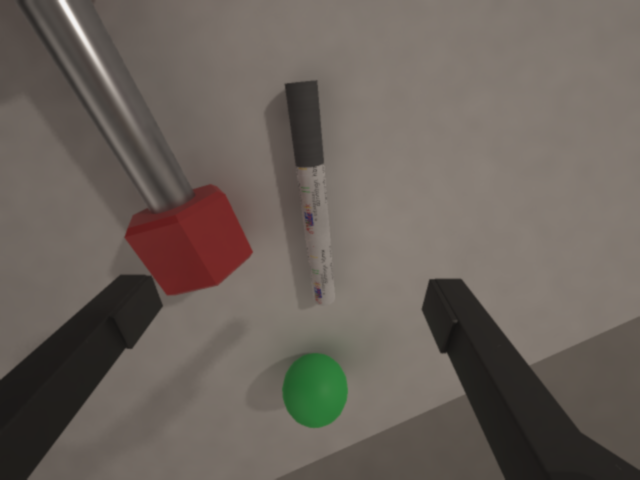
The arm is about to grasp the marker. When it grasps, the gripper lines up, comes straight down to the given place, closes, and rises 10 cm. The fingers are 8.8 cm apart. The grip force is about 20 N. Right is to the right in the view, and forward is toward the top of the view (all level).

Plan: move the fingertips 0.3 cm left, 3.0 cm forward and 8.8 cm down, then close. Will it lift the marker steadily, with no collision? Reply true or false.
true

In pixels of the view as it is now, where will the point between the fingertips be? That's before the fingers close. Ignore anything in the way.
(299, 145)

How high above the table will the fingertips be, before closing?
0.5 cm
